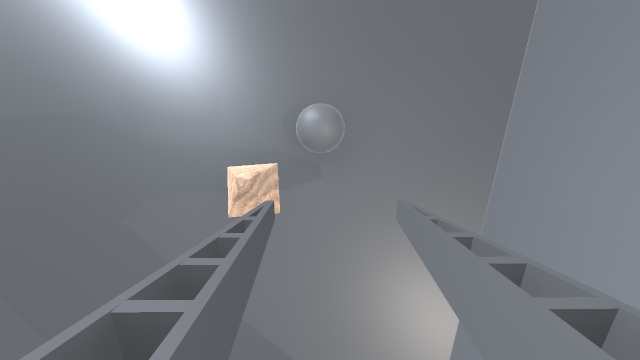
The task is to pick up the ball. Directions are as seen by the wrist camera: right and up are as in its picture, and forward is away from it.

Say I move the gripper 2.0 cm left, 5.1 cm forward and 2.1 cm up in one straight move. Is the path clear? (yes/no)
yes
